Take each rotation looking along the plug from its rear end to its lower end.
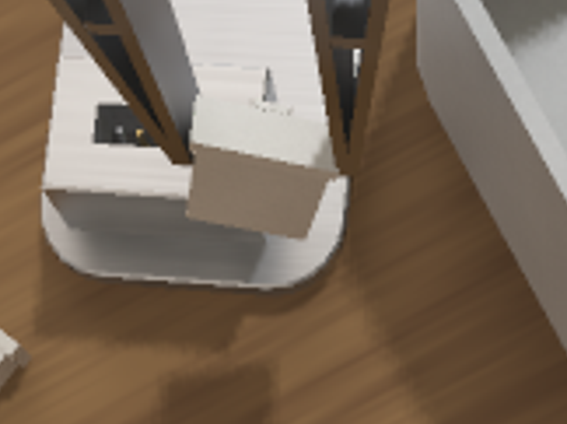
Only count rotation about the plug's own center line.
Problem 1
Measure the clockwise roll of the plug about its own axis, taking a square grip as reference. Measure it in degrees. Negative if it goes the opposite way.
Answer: 0
